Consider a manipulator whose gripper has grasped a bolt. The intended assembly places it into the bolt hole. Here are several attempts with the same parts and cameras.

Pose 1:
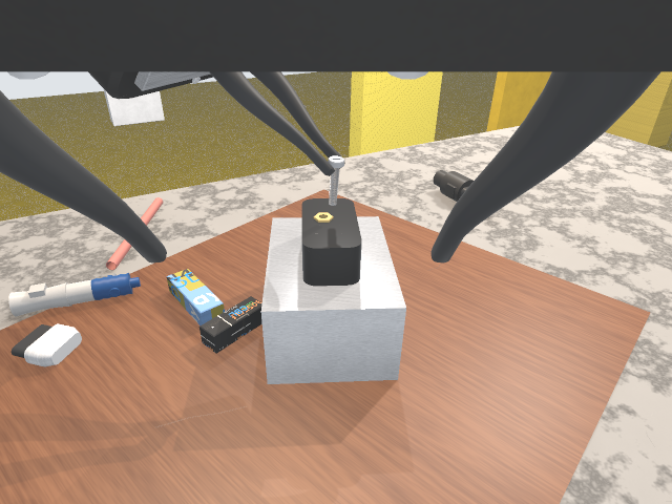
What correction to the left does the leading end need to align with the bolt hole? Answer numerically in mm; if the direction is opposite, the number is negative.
5.4

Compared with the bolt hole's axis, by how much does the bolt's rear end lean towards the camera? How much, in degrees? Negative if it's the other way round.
4

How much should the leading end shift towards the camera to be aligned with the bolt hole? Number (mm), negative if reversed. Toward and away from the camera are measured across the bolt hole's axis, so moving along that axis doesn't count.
-2.7
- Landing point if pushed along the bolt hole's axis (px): (332, 218)
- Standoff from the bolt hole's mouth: 9.9 mm

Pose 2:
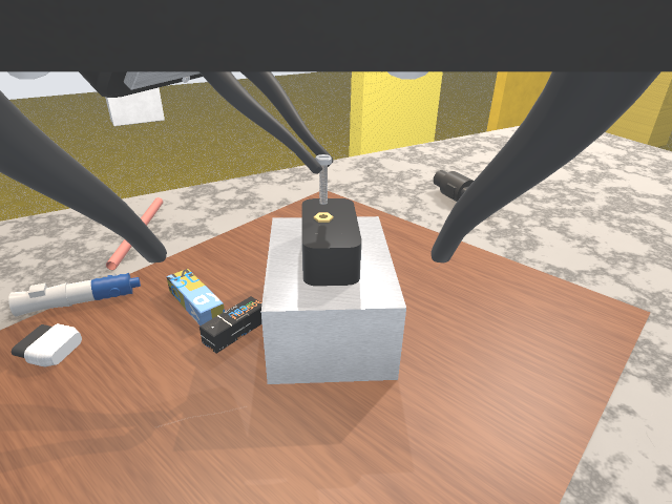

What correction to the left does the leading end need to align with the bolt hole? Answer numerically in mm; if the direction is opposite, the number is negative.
0.0

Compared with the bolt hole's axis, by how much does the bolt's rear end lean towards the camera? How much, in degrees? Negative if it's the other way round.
0

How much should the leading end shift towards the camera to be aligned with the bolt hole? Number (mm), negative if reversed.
0.0
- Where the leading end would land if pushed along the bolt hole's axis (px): (323, 216)
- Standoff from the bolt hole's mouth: 9.1 mm

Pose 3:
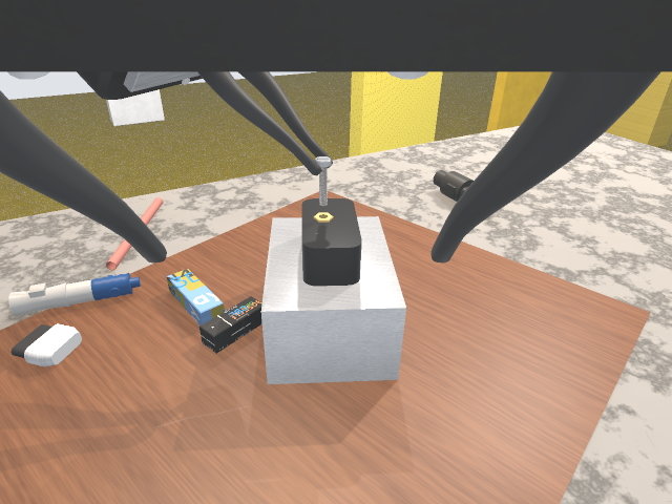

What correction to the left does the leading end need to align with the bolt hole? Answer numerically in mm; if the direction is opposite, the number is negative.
0.0

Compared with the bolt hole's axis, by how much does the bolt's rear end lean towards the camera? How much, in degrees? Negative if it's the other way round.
0

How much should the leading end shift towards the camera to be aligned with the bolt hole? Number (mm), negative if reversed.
0.1
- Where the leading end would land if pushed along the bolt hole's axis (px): (323, 216)
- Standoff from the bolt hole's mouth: 8.1 mm

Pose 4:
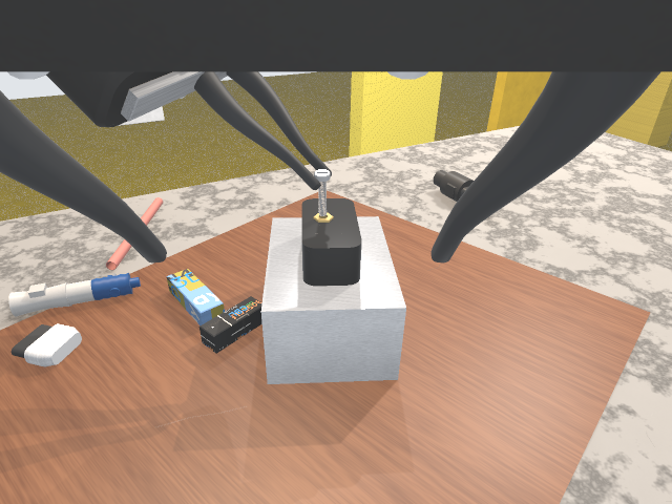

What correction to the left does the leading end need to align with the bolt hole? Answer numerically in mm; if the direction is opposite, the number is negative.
-0.4

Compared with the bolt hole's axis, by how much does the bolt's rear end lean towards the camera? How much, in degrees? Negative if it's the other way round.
7

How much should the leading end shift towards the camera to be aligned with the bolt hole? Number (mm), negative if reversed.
1.3
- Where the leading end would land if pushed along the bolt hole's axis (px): (322, 215)
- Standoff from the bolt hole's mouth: 0.7 mm

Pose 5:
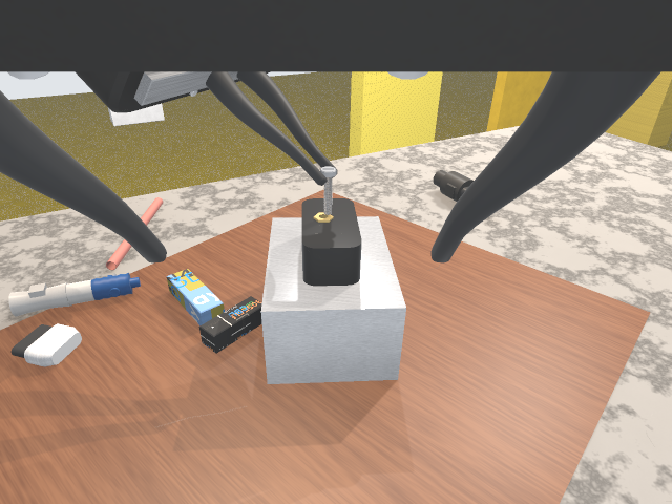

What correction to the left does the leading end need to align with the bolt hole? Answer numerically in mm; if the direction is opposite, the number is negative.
2.8

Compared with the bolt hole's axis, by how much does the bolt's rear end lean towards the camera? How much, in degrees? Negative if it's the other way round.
0

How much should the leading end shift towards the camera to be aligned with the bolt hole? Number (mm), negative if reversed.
1.6
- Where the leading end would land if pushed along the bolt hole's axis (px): (327, 215)
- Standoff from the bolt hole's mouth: 1.3 mm

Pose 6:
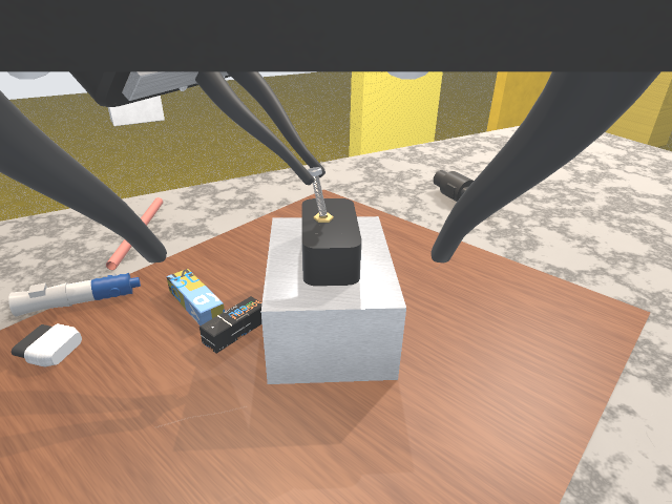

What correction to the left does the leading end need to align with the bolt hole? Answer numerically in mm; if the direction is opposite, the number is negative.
-0.1

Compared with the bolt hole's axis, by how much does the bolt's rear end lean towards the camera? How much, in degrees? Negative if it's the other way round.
-8

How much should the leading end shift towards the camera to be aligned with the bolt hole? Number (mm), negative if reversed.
0.1
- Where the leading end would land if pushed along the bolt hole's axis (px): (323, 216)
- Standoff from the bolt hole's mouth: 1.0 mm

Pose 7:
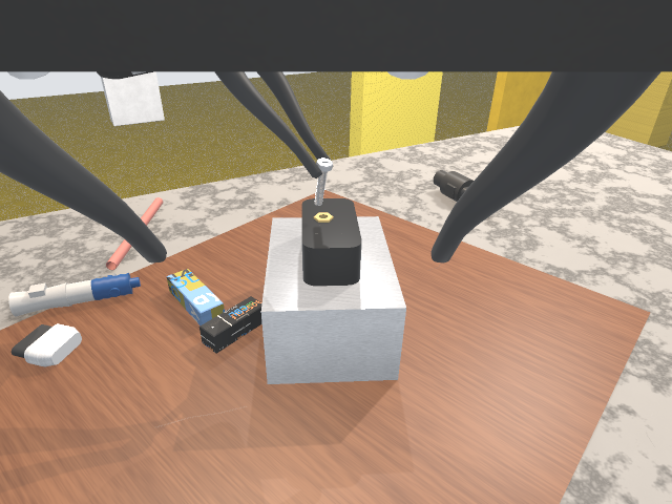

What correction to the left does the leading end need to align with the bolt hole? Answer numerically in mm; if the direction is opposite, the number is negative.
-3.2

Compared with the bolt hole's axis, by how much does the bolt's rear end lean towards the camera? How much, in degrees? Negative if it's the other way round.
11

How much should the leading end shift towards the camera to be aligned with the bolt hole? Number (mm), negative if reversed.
-1.1
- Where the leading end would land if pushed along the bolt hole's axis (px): (318, 217)
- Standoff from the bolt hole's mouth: 9.2 mm

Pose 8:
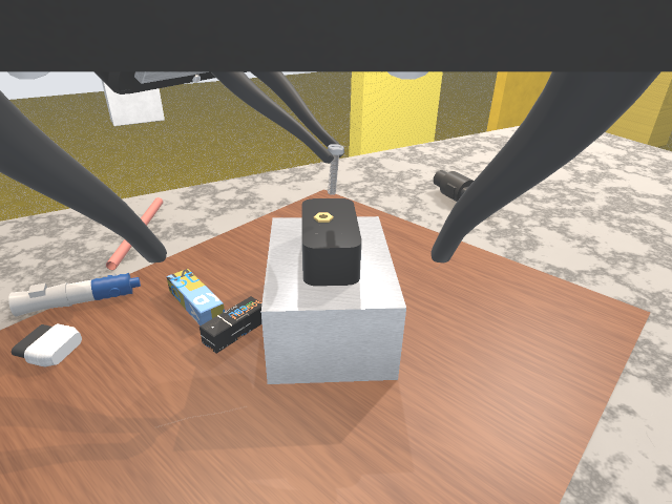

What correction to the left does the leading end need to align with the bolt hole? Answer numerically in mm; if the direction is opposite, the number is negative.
4.9

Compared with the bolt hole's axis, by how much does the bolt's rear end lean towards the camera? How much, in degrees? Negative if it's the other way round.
0

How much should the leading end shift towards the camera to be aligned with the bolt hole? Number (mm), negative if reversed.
0.3
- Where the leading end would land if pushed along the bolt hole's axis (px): (331, 216)
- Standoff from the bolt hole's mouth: 15.3 mm
